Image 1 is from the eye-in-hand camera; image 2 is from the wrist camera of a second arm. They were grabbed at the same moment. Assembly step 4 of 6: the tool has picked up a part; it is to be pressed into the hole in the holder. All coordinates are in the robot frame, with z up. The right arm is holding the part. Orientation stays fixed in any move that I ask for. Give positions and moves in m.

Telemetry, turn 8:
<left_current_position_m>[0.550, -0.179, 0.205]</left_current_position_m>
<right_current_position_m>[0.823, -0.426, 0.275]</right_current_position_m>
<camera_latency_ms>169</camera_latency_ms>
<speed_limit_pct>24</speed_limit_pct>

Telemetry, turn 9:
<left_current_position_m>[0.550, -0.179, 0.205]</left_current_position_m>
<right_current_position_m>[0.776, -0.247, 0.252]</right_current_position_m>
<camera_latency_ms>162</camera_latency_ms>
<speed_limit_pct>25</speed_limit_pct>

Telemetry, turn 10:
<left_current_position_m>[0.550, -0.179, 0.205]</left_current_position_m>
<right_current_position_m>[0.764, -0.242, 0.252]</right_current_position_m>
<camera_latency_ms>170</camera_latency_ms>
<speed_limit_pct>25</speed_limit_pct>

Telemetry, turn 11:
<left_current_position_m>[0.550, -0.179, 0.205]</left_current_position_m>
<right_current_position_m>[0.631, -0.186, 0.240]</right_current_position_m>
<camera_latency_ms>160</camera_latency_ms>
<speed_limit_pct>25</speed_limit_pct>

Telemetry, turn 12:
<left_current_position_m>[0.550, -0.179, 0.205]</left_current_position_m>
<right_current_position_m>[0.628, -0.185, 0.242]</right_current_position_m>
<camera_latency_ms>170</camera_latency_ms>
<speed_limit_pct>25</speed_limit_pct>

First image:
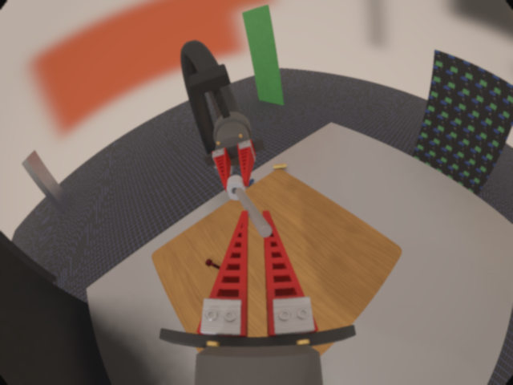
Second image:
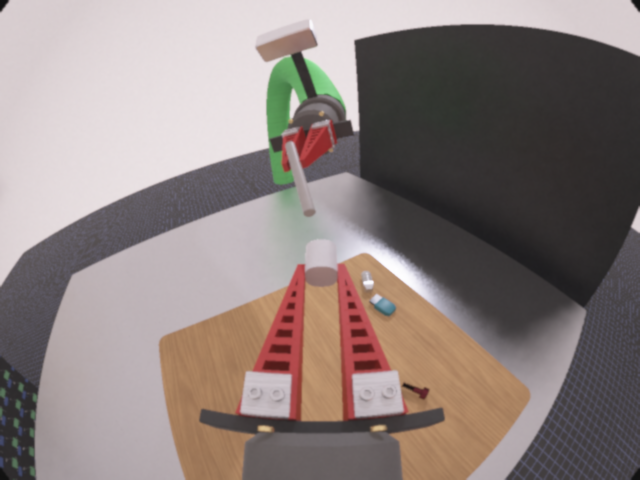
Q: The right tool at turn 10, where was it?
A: [0.764, -0.242, 0.252]
